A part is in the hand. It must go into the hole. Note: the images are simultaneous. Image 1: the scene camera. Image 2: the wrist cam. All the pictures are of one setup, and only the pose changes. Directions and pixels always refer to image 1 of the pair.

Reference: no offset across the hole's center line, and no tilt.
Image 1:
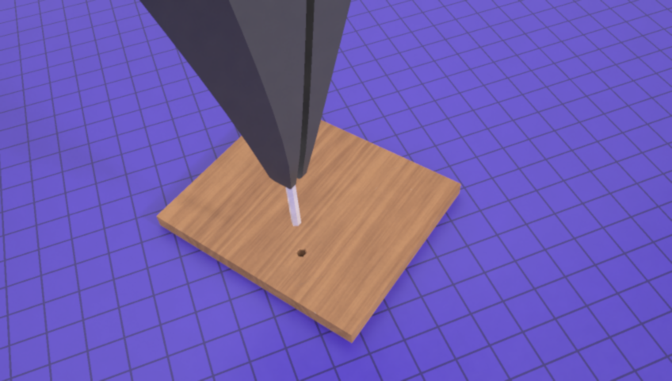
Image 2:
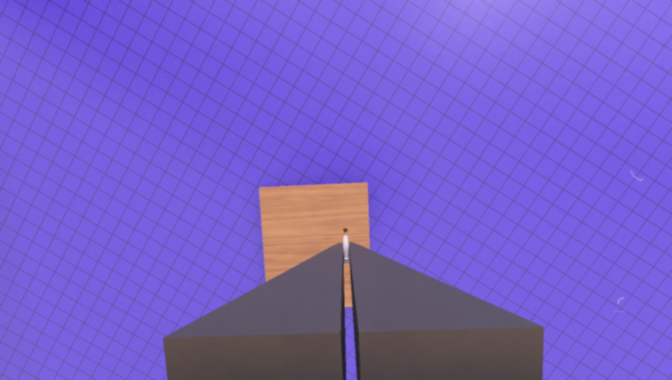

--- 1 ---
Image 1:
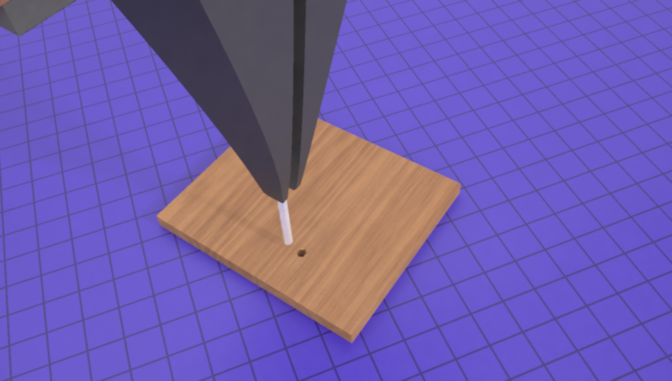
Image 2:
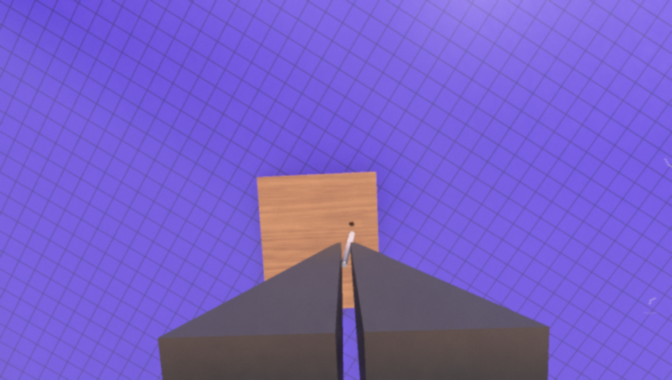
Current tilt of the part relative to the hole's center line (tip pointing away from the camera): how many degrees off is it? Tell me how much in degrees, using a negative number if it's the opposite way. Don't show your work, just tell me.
-10
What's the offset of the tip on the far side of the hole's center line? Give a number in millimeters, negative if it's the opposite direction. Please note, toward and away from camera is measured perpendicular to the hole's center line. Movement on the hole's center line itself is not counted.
3.4
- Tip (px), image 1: (288, 242)
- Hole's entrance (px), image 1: (301, 252)

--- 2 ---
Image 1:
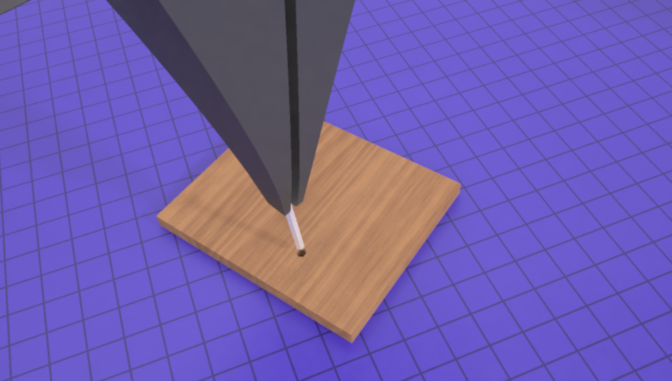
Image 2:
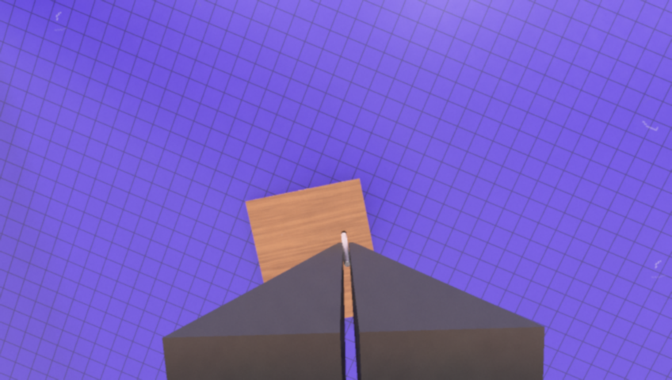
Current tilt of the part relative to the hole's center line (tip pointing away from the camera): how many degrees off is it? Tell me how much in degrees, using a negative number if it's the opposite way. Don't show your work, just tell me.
-4
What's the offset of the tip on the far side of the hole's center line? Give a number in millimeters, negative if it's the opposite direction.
0.0
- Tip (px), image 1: (300, 246)
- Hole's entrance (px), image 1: (301, 252)

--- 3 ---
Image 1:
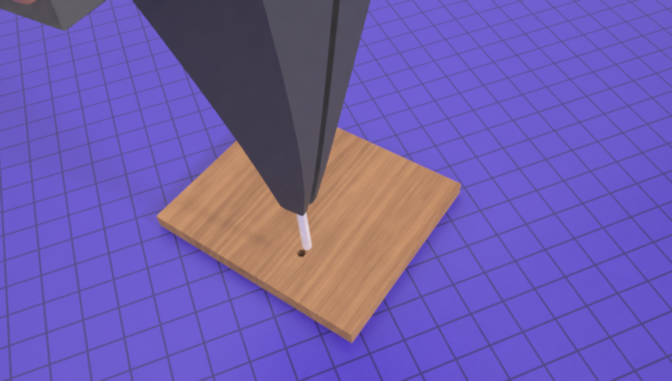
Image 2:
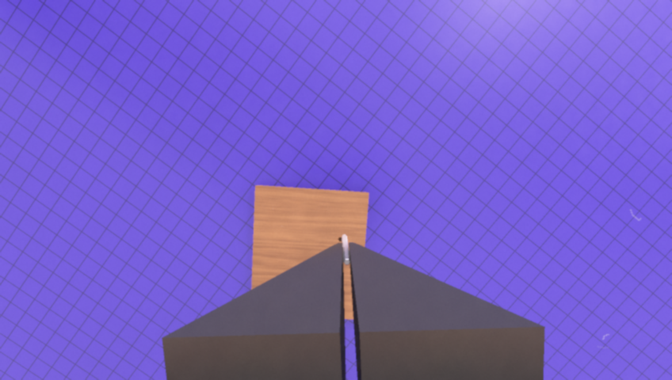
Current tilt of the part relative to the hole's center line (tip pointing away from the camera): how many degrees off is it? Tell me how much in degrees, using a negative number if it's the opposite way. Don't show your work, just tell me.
-1
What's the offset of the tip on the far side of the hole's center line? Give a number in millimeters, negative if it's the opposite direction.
-4.6
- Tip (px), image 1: (307, 246)
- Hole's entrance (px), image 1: (301, 252)

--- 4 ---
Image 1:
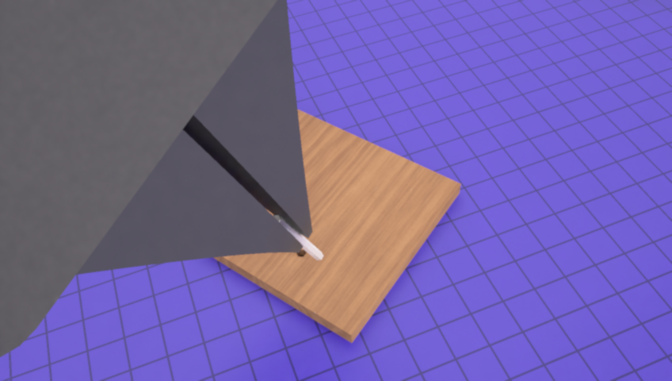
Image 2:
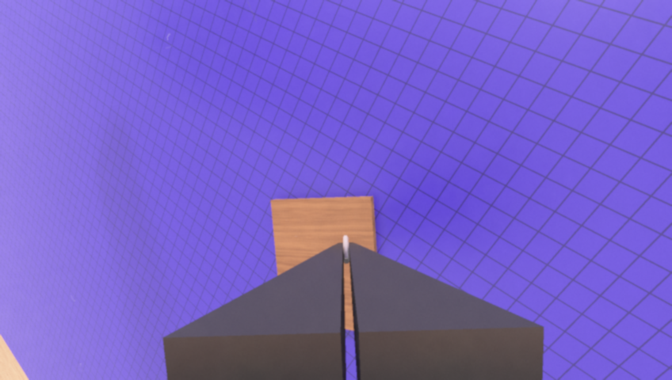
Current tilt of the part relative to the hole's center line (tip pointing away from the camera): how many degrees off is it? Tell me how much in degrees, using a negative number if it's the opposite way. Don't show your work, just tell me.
16
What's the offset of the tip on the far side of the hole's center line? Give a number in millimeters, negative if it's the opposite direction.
-4.5
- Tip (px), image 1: (319, 256)
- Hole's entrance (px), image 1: (301, 252)

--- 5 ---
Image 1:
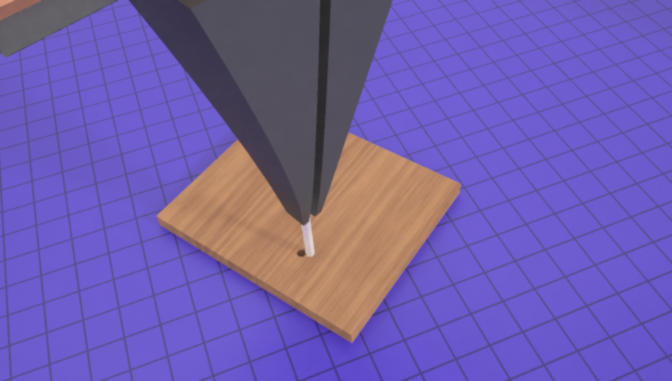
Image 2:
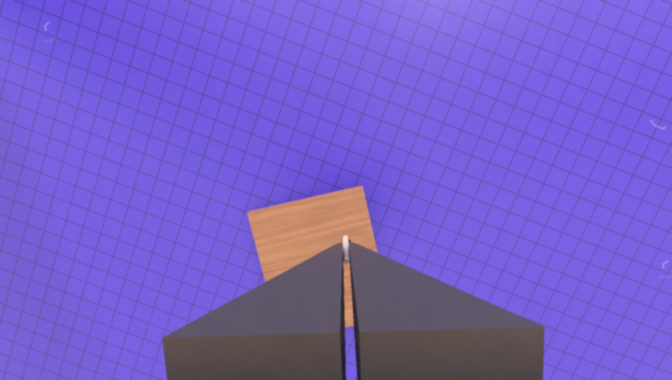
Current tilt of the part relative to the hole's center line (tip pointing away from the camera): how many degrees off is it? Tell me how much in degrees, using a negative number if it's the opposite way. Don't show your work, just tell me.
0
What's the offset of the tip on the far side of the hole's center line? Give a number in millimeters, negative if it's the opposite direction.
-1.5
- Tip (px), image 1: (310, 253)
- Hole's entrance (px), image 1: (301, 252)
